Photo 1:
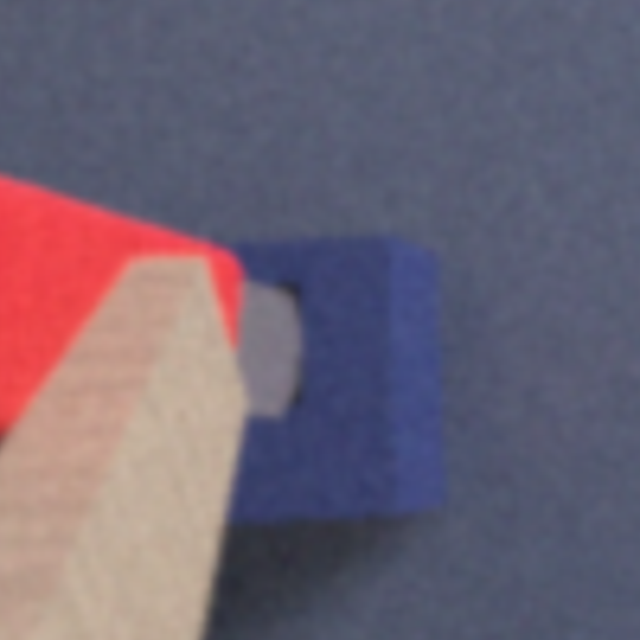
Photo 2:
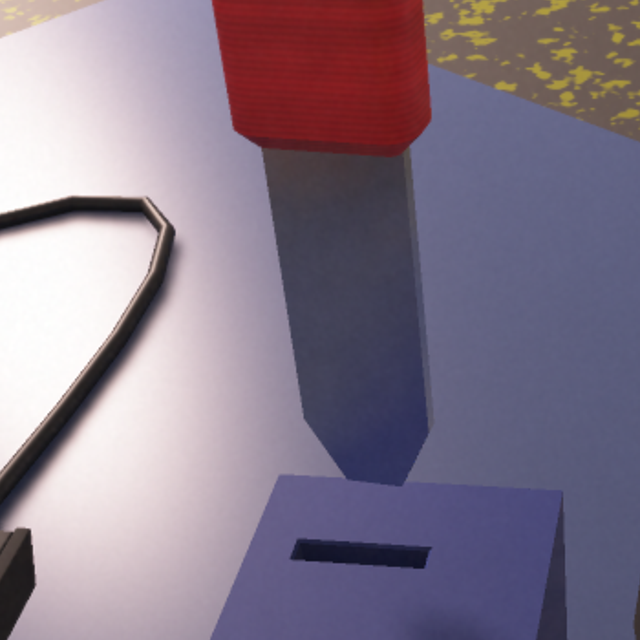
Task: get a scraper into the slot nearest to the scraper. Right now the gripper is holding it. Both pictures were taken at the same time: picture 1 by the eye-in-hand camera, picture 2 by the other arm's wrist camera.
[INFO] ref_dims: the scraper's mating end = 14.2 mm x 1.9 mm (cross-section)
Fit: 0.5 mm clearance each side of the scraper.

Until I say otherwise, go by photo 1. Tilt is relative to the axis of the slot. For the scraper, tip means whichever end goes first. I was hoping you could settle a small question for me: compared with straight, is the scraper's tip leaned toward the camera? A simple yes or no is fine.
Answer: No
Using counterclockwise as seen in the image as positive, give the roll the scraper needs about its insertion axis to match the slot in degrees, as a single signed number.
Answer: 6
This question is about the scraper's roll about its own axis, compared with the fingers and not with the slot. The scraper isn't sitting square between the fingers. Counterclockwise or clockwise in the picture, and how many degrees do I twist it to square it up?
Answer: Counterclockwise, 6°
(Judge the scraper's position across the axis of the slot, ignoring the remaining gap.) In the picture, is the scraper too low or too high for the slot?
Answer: It's too low in the picture.
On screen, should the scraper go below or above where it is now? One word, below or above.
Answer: above
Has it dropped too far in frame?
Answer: Yes
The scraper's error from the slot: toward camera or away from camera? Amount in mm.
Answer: Toward camera, 4 mm.
